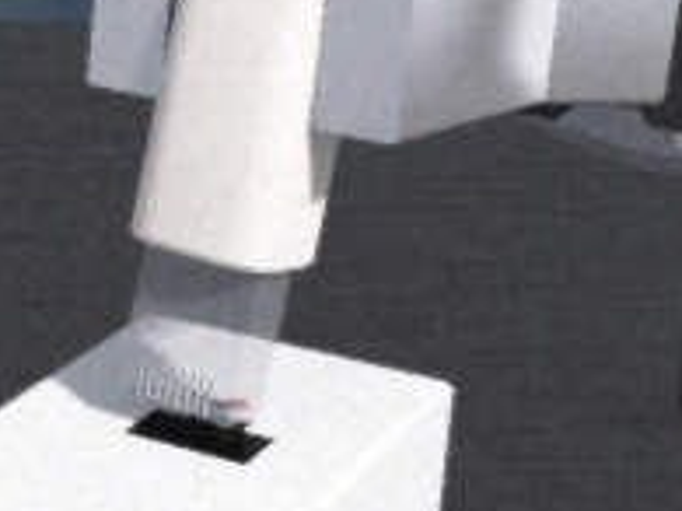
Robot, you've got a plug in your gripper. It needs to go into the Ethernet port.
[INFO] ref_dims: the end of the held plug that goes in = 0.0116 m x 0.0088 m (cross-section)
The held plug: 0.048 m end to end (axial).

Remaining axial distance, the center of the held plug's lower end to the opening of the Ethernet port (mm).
2.3 mm
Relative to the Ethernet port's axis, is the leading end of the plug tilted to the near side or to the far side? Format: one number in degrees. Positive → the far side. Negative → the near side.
-8
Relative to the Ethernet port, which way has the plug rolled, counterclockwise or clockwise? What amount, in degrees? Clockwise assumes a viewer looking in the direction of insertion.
Clockwise, 5 degrees
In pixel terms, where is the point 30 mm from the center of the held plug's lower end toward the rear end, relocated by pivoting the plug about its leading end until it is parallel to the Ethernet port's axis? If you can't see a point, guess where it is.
[210, 94]
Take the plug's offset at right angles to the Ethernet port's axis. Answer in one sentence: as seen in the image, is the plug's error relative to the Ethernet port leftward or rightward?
Its error is leftward.
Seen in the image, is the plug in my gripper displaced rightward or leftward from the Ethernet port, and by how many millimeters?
Leftward, 1.3 mm
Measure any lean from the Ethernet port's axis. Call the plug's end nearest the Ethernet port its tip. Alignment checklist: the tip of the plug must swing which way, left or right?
right
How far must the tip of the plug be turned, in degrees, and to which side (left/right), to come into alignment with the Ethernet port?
7 degrees, right
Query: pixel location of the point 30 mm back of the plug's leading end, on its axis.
[253, 91]
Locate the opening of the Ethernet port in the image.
[199, 435]
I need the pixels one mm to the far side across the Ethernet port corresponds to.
4.3
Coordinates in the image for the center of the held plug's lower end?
[187, 404]
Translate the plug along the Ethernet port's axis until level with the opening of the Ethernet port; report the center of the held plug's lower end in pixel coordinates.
[185, 427]
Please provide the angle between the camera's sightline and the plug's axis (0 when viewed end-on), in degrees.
75 degrees
